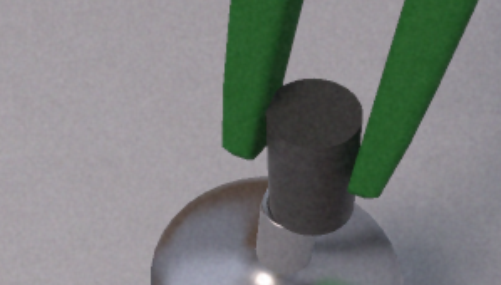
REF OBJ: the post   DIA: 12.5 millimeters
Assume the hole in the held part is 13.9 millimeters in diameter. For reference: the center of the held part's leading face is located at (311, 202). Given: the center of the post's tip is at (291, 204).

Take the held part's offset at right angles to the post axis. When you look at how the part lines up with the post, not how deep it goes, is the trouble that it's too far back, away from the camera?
No

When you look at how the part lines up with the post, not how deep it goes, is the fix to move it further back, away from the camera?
Yes

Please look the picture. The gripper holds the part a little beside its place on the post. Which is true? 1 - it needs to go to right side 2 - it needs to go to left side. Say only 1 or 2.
2

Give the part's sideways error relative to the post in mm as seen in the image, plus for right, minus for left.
+3.9 mm

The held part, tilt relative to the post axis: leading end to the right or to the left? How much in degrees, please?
Right, 5.8°

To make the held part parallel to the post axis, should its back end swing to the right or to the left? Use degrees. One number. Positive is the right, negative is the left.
5.8

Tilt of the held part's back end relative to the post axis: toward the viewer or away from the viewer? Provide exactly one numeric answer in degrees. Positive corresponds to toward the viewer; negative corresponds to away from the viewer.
-0.6

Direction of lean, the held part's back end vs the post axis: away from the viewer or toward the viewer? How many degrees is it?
Away, 0.6°
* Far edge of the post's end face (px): (296, 180)
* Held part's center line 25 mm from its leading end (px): (314, 112)
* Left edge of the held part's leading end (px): (269, 197)
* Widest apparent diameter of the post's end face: 61 px
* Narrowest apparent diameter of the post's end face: 48 px
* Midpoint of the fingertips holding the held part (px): (305, 167)
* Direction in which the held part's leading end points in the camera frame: [-0.08, 0.57, 0.82]
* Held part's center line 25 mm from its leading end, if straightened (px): (328, 116)
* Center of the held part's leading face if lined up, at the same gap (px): (293, 192)
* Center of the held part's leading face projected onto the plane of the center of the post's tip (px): (309, 214)
